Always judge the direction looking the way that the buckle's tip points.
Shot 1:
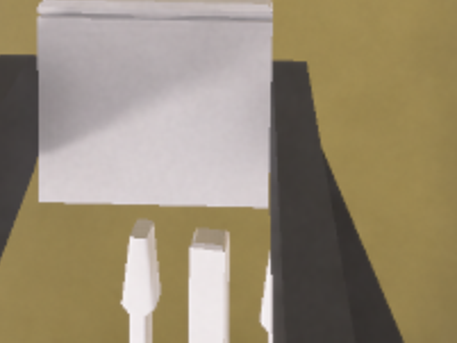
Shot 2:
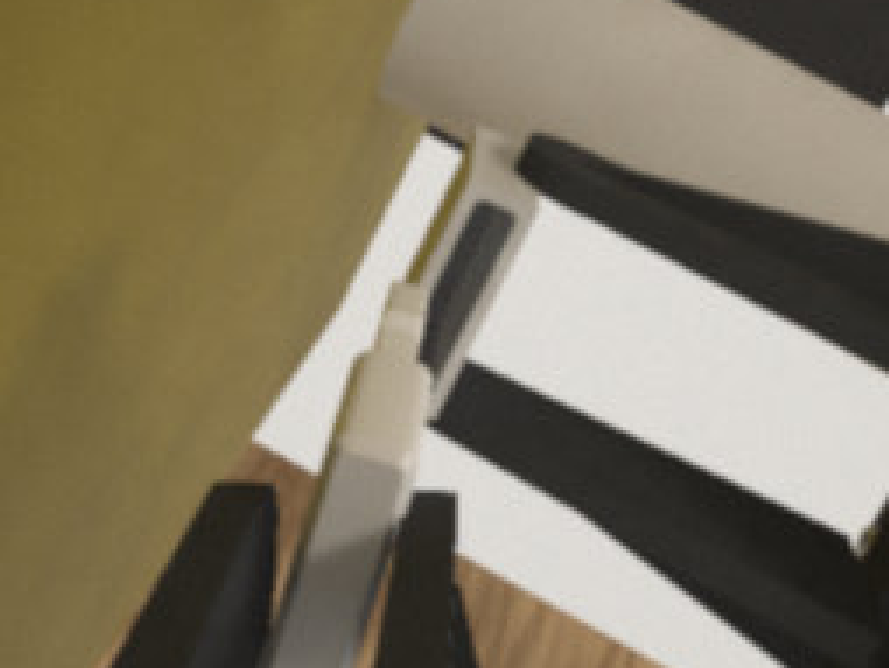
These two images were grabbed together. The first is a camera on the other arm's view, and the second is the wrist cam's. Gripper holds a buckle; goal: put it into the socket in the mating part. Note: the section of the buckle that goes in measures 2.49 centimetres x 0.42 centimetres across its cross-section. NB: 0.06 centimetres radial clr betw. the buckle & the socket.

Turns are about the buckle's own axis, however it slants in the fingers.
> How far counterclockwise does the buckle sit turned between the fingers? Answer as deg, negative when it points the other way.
-15

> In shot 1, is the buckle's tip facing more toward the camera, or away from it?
toward

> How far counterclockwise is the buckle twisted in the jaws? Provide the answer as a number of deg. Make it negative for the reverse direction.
-15
